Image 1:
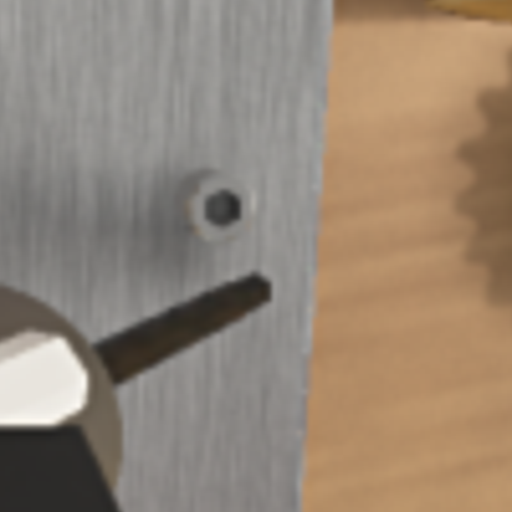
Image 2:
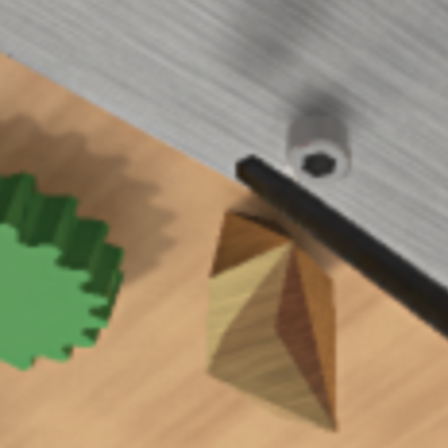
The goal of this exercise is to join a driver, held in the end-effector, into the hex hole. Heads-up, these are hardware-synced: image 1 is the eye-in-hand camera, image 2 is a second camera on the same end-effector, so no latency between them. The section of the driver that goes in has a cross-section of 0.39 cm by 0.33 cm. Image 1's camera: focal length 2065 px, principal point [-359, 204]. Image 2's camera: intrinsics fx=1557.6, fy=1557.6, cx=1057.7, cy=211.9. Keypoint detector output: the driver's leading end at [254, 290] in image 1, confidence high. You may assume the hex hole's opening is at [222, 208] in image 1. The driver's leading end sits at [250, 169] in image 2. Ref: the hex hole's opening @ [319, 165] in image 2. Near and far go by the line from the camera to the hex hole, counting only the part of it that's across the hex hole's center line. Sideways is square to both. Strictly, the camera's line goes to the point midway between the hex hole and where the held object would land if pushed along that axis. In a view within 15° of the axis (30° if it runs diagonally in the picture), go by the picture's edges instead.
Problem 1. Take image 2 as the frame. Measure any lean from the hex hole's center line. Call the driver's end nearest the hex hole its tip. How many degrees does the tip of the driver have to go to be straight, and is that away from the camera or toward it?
22°, toward the camera
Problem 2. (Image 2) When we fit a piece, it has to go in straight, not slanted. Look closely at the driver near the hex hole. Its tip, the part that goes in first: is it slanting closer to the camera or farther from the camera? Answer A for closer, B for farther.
B
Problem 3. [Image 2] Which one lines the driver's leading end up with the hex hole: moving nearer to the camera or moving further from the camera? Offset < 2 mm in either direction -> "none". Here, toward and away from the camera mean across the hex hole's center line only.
further
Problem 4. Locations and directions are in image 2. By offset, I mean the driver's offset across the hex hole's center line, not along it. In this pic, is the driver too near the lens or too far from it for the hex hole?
Too near
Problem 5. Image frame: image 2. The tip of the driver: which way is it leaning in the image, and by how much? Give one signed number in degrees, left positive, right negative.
19°
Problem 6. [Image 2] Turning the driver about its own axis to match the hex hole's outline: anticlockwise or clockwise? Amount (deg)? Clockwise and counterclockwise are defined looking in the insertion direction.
Can't tell exactly from this view: somewhere between 15° clockwise and 17° anticlockwise. I'd look again from closer, or from another side.
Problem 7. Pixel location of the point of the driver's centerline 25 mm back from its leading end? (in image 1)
[194, 320]
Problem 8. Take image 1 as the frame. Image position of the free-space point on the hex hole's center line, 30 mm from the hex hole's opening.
[316, 255]
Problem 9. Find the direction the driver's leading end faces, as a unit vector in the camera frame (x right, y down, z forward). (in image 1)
[0.48, -0.07, 0.87]
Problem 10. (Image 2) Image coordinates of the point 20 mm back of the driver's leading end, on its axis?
[315, 216]
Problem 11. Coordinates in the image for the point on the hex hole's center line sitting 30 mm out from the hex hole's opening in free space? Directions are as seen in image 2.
[325, 332]
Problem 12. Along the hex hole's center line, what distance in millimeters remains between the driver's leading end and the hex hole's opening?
4.7 mm
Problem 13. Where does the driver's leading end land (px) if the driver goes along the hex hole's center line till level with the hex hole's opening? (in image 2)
[250, 145]
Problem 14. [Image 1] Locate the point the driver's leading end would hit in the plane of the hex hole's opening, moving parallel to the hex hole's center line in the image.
[241, 282]
